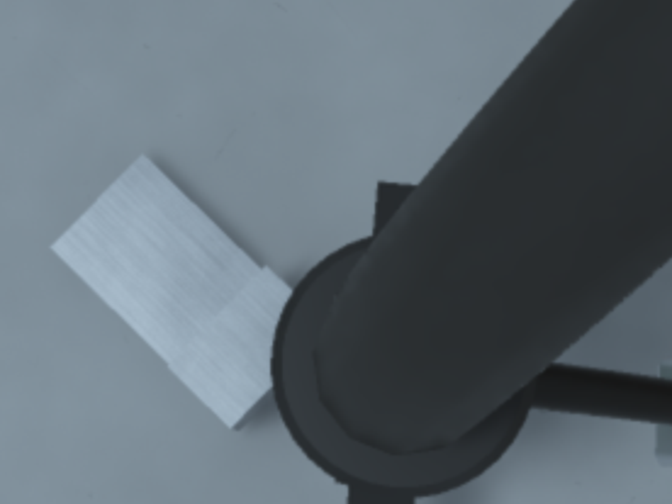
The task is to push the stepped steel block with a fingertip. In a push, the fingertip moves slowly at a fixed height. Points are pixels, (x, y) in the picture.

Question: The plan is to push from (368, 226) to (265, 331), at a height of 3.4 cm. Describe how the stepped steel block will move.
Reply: It slides, and turns clockwise by about 25° (seen from above).
